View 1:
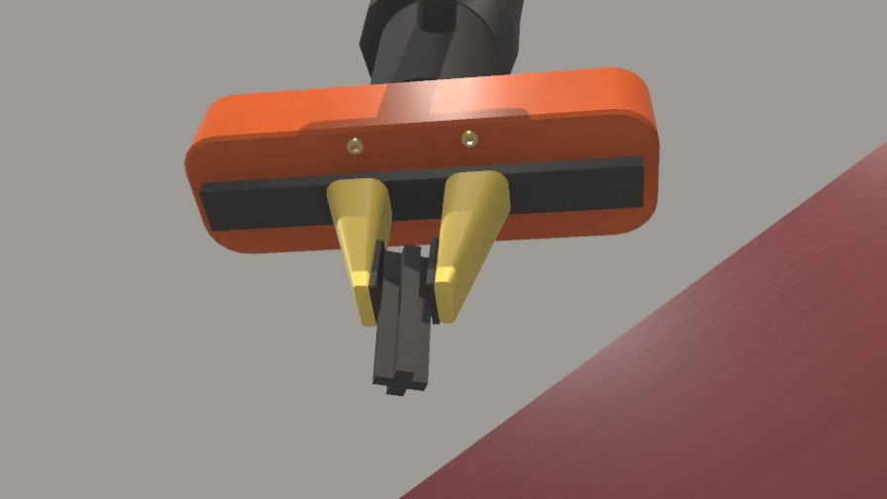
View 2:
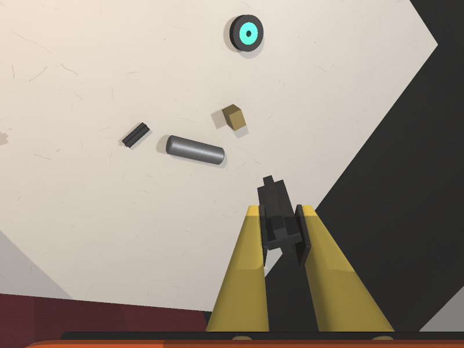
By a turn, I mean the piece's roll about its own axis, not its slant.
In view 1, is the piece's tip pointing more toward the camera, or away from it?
toward

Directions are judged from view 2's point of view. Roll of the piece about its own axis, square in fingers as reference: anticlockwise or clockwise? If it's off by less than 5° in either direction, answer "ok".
anticlockwise

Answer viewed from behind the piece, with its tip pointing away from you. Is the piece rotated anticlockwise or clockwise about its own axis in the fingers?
anticlockwise

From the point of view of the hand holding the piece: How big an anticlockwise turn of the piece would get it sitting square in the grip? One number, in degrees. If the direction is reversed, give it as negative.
-21

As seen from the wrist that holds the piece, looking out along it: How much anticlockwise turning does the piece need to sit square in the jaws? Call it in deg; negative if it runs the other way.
-21
